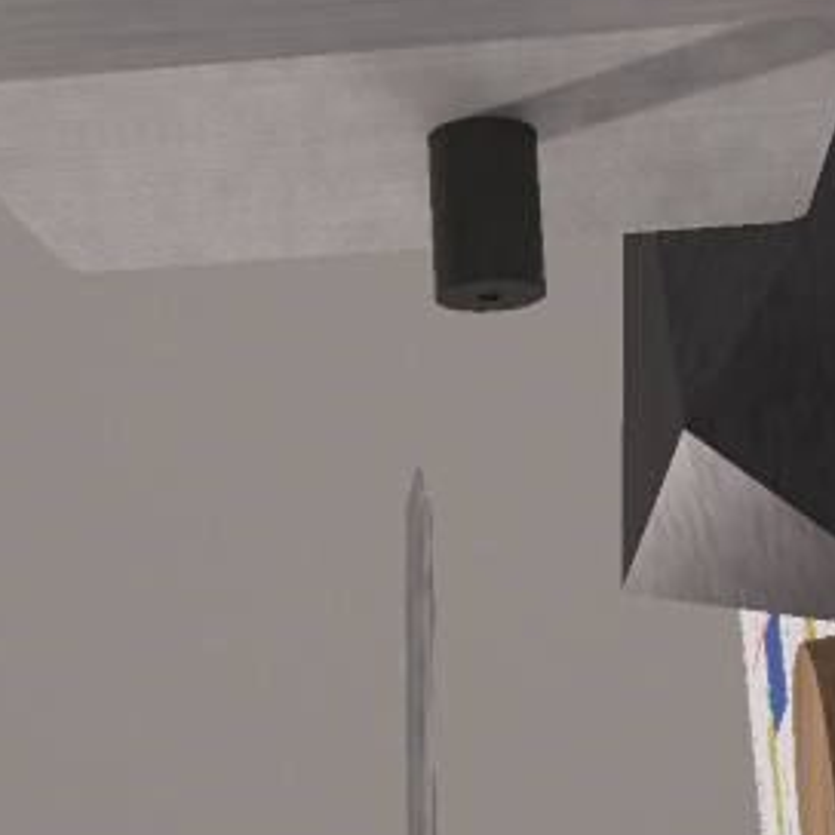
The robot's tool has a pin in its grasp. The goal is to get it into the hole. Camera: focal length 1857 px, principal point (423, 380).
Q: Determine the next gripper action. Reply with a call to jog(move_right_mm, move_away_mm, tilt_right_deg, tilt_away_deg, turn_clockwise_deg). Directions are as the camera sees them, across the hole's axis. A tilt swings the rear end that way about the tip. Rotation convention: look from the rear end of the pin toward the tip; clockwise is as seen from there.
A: jog(5.9, 25.4, 2, 2, 0)
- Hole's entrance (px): (490, 297)
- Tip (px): (418, 468)
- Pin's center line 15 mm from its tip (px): (419, 699)
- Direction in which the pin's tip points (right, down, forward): [-0.01, -0.97, 0.26]
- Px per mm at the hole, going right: 12.3
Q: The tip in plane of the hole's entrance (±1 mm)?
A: No
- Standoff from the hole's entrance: 19 mm
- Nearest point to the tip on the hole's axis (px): (503, 525)
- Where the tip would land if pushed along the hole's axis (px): (405, 197)
